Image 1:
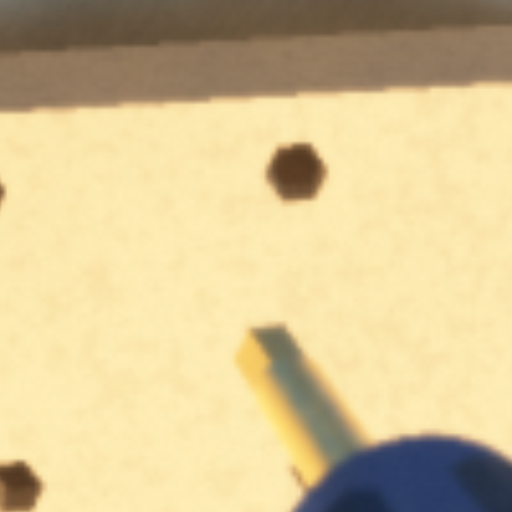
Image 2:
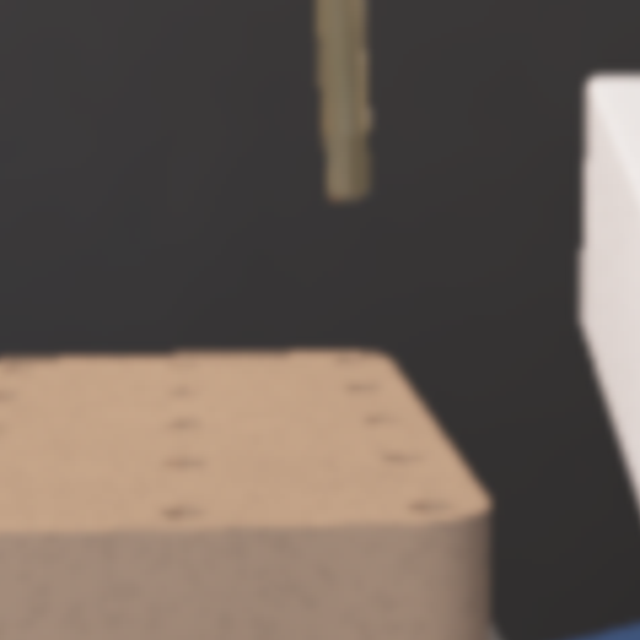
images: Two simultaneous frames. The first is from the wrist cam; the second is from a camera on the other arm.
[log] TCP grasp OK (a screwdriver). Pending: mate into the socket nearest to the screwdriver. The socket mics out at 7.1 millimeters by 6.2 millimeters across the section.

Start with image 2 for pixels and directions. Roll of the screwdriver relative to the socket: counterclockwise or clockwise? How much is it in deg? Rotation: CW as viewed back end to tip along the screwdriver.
counterclockwise, 1°
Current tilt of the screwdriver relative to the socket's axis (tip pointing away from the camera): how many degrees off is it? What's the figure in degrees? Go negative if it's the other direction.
+12
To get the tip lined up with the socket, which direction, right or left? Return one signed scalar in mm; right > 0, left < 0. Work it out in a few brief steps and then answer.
Tip at x=348, y=194, socket at x=403, y=458
Gap along the axis ≈ 40.4 mm
Pushed straight in, it lands at x=353, y=454
Its miss has a component of 50.7 px left
Scale that way ≈ 6.47 px/mm
Offset = 50.7 / 6.47 = 7.8 mm
Final answer: +7.8
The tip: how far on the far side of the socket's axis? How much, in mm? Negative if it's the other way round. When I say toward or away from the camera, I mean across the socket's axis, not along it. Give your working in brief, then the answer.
Image 2: tip at x=348, y=194, socket at x=403, y=458
Image 1: tip at x=267, y=353, socket at x=296, y=172
Let g be the gap along the axis, d the offset away from image 2's camera, and s the offset to the right in image 2
s ≈ -7.8 mm
In image 2 it looks 40.3 mm out along the axis: 0.98 g + 0.19 d = 40.3
In image 1 it looks -4.5 mm across the axis (right is positive): -0.99 d + 0.12 s = -4.5
Solving: g = 40.4 mm, d = 3.6 mm
Final answer: +3.6
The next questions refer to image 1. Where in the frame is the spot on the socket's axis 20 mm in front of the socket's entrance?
x=301, y=219
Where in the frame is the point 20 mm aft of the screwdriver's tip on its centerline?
x=318, y=429
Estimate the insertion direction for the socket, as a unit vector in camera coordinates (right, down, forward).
[-0.11, -0.43, 0.89]
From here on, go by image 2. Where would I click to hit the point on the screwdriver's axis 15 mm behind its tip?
x=344, y=98
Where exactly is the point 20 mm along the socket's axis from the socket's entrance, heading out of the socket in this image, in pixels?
x=402, y=328
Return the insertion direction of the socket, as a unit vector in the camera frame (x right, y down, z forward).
[0.02, 1.00, 0.08]
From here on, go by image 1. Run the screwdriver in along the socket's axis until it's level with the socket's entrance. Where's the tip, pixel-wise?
x=262, y=242
